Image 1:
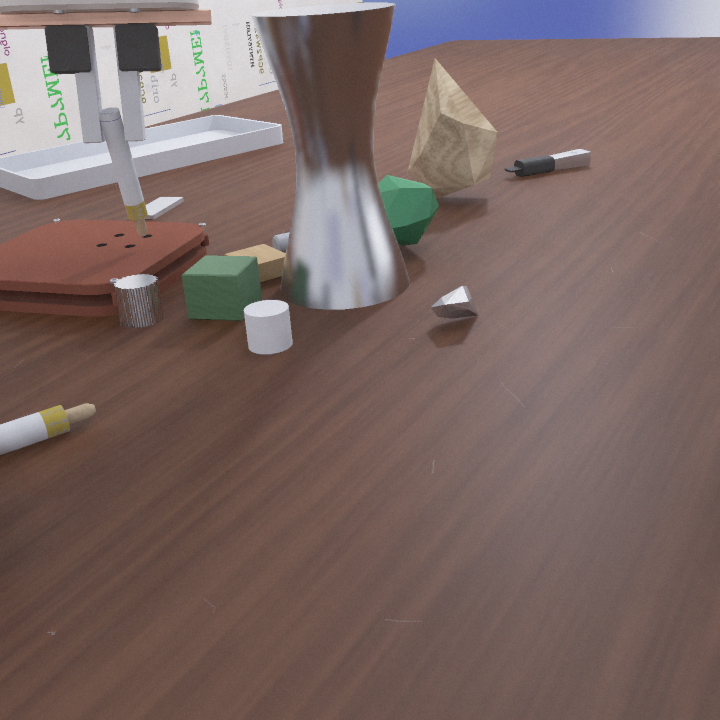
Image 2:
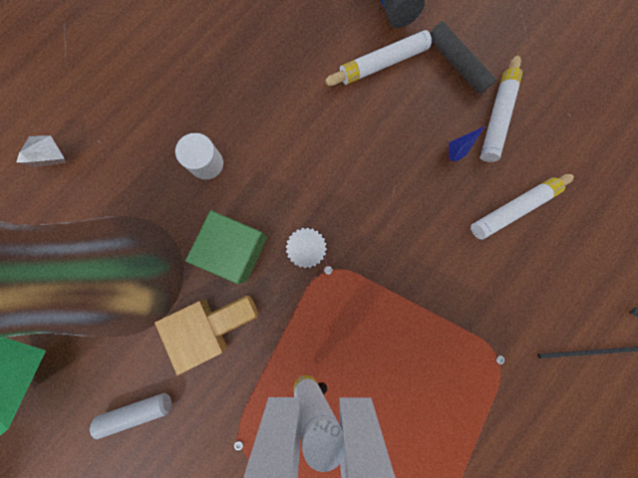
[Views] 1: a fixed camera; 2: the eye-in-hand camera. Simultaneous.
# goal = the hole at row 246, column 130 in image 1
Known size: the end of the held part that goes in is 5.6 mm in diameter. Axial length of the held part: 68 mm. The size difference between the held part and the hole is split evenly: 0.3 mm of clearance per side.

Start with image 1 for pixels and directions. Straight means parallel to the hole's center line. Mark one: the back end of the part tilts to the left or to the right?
left
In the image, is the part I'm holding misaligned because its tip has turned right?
Yes
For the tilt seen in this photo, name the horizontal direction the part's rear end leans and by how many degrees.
Left, 5°
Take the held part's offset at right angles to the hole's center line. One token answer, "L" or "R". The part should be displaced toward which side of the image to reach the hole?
L
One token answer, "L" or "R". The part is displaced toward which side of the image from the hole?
R
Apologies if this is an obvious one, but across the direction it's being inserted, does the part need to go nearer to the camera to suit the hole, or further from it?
further
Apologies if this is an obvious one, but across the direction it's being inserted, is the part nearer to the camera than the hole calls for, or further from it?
nearer
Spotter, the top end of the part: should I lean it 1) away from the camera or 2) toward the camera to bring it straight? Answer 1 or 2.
1
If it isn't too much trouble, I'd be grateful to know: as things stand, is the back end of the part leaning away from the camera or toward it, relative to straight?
Toward
